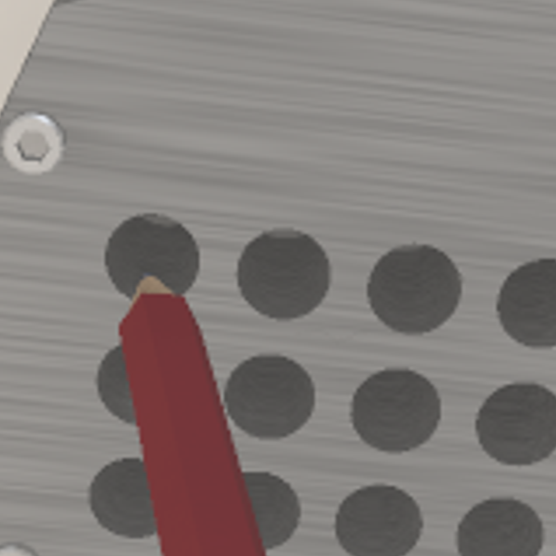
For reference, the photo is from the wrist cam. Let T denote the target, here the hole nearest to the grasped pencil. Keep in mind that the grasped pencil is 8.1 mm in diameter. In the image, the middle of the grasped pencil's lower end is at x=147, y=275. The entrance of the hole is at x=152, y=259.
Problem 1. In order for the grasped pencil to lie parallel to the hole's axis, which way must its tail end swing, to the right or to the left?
left
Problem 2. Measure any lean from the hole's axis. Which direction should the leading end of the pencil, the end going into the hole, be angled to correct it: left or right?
right
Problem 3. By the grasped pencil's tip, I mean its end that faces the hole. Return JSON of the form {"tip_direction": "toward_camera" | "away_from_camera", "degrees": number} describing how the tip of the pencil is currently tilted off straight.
{"tip_direction": "away_from_camera", "degrees": 2.7}
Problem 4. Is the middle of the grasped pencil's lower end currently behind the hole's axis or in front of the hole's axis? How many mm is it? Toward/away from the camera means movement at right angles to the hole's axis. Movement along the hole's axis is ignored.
in front, 1.4 mm
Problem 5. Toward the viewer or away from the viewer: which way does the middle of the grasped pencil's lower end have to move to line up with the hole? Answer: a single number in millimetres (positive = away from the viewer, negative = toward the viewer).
1.4
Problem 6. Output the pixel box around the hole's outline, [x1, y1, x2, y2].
[105, 213, 199, 305]
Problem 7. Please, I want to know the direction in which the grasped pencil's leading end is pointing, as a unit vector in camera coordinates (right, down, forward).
[-0.14, -0.51, 0.85]
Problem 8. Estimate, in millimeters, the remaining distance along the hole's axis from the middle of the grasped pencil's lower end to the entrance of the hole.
8.9 mm
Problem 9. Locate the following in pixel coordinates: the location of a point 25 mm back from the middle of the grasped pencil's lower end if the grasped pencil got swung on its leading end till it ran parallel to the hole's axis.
x=129, y=368
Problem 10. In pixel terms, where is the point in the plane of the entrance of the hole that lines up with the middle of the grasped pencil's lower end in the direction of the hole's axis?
x=152, y=247
